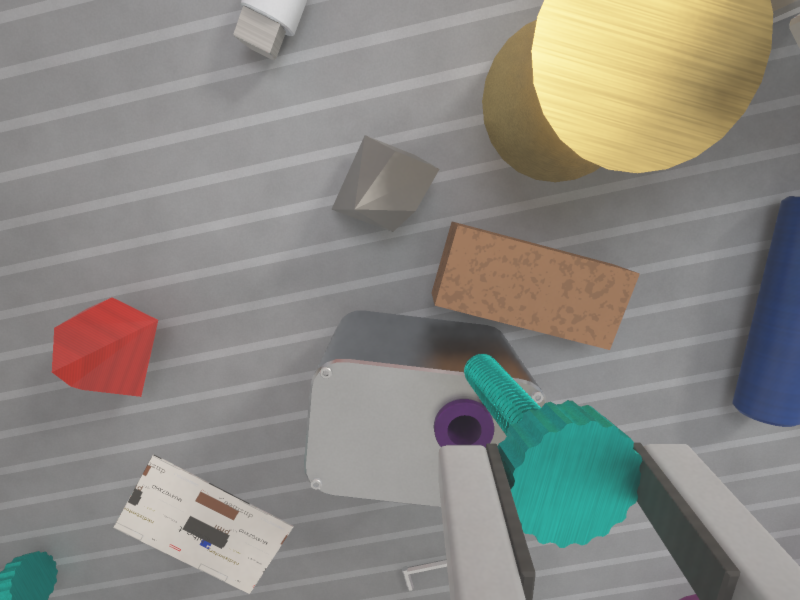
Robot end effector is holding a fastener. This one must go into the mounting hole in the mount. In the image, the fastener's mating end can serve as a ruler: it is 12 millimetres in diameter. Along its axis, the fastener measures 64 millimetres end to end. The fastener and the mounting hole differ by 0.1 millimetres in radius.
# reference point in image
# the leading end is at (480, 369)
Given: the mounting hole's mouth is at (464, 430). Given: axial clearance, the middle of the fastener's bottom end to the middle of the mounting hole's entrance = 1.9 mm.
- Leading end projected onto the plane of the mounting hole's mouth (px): (479, 367)
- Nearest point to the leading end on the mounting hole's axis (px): (465, 433)

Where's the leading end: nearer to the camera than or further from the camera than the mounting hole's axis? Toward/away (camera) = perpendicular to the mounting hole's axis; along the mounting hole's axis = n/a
Nearer

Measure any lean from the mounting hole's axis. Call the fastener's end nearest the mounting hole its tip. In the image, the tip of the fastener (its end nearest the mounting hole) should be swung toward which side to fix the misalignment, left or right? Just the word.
right

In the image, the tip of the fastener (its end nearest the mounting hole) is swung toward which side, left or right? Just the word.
left

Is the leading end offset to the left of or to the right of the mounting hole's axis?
Right

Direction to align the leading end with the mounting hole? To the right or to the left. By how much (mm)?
Left, 12 mm
